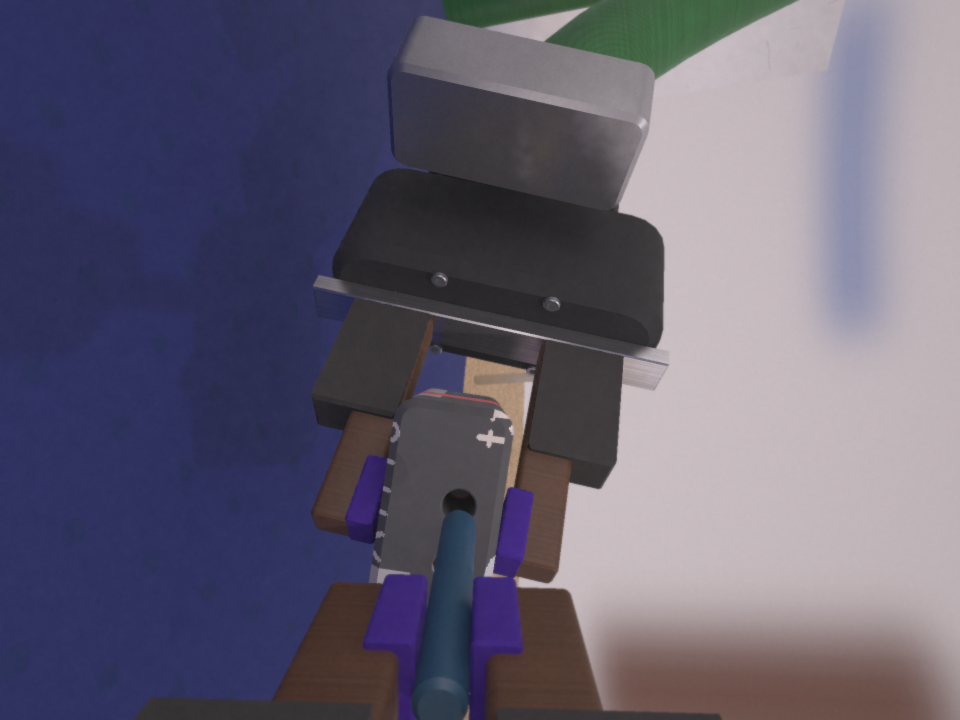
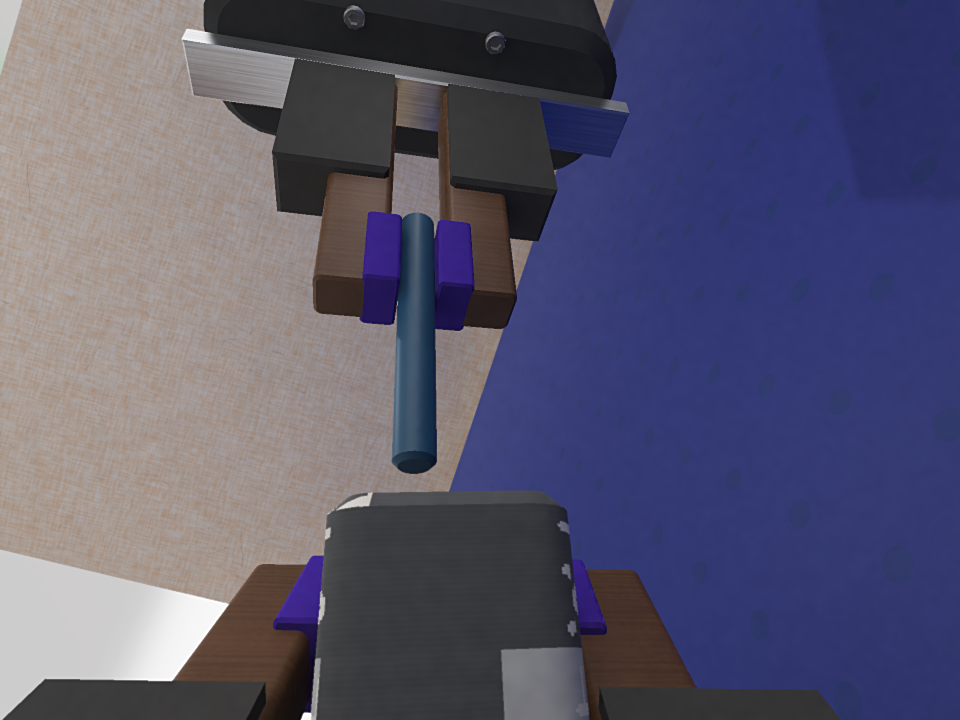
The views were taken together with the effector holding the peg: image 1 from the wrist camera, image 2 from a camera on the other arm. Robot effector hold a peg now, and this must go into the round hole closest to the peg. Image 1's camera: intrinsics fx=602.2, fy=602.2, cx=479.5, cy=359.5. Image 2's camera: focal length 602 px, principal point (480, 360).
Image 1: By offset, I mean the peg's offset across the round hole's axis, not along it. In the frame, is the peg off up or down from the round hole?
down
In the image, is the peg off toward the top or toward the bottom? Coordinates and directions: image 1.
Bottom
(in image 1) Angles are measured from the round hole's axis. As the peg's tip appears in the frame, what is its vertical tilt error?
Tip tilted up
